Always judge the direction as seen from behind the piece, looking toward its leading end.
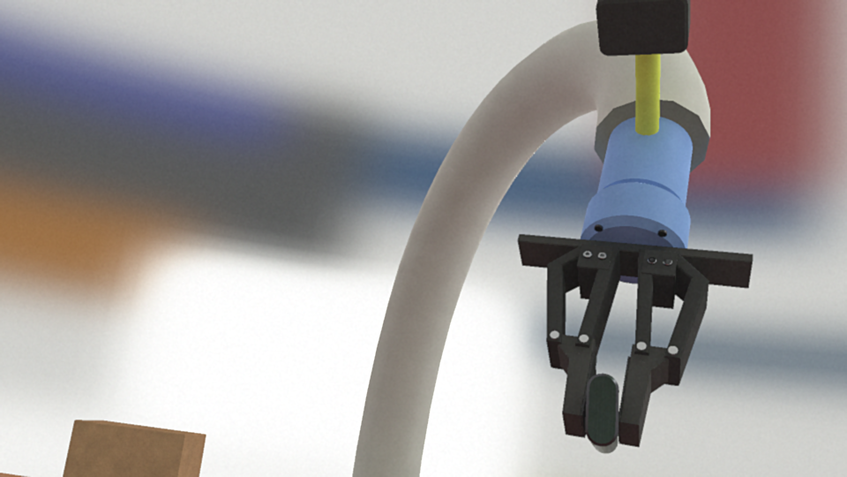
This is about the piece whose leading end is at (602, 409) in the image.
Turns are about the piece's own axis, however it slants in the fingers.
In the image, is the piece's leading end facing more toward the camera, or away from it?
Toward
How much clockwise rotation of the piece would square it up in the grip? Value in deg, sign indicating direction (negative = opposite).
-5
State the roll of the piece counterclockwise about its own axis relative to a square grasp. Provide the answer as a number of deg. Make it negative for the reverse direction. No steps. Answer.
-5
